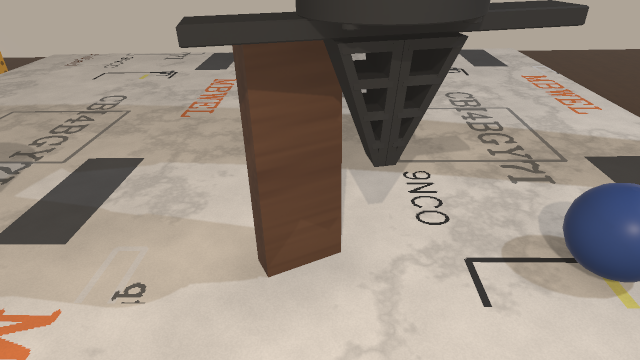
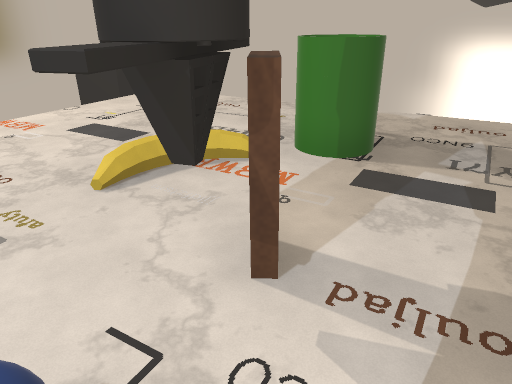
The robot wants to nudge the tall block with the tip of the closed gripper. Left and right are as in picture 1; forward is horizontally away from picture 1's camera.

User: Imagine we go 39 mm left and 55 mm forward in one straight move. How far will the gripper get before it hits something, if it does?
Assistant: About 9 mm
